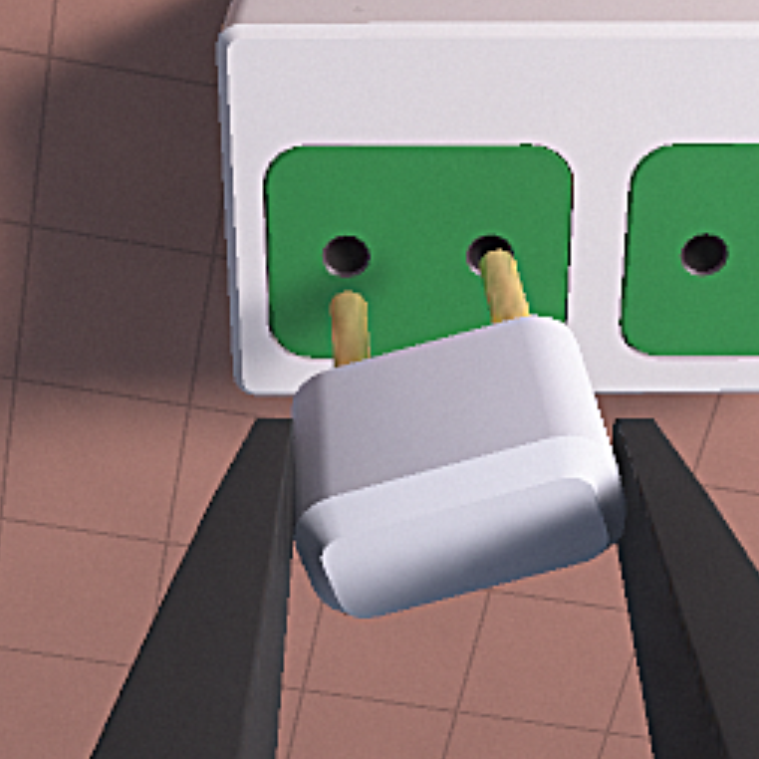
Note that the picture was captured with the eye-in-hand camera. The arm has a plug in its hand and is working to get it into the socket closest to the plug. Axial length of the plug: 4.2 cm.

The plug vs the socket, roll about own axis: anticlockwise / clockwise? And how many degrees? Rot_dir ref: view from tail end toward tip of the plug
16° anticlockwise
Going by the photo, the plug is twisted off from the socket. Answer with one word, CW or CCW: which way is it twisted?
CCW
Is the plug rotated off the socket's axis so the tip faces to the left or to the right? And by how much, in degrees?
4° left
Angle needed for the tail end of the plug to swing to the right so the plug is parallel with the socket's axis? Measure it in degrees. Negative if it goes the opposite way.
-4
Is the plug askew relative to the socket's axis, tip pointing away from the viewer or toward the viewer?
toward
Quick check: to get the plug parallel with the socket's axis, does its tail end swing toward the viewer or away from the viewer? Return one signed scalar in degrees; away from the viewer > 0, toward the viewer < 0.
-6
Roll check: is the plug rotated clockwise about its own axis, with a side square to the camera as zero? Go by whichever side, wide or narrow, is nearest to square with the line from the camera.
no
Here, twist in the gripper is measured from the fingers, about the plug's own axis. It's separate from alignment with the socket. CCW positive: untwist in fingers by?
-16°
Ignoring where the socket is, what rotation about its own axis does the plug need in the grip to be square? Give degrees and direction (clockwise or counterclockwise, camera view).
16° clockwise
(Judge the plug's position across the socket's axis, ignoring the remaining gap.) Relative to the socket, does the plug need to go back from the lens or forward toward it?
Back from the lens, 2.9 mm.
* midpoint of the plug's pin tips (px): [421, 282]
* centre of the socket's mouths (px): [418, 256]
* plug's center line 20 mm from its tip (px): [440, 393]
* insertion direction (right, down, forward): [-0.01, -0.35, 0.94]
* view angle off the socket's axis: 29°
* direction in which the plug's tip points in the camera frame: [-0.08, -0.44, 0.89]
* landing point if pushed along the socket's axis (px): [419, 237]
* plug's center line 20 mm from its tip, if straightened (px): [427, 378]
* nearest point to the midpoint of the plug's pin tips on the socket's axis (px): [420, 303]
